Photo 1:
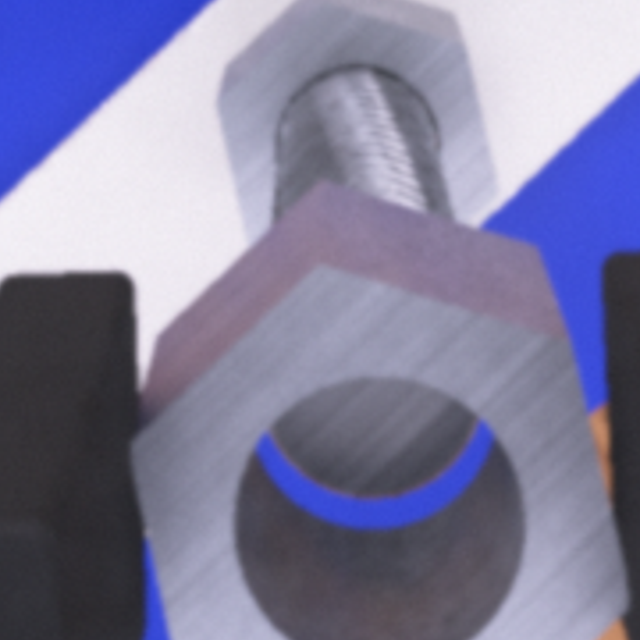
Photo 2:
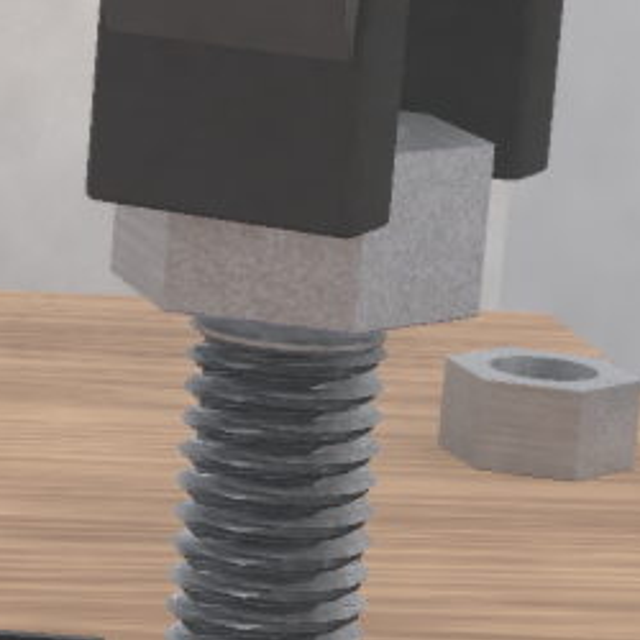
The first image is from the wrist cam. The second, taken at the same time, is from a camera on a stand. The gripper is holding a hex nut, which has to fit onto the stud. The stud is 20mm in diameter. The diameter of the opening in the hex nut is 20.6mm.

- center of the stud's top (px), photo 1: (371,386)
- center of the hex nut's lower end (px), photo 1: (372,400)
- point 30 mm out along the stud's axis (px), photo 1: (385,625)
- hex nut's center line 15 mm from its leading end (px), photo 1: (378,508)
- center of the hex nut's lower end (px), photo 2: (292,294)
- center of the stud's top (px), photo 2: (290,319)
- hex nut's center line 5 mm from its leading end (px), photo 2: (296,244)
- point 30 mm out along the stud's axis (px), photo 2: (315,15)
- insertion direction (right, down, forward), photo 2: [-0.08, 0.98, 0.16]
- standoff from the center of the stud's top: 2.4 mm
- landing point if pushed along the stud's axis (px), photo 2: (290,319)
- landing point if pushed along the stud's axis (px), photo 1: (371,386)
